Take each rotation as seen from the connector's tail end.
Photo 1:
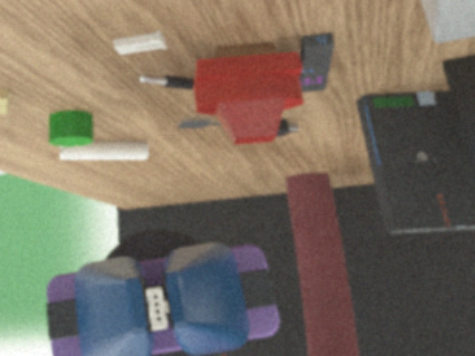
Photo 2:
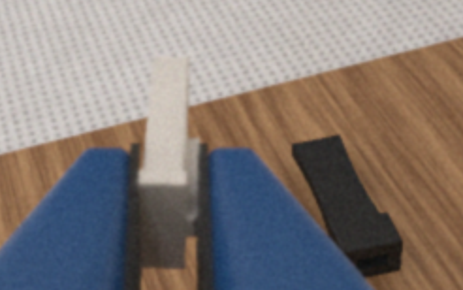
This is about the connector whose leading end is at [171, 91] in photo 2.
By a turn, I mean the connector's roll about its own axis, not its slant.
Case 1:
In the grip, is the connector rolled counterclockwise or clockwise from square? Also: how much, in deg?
0°
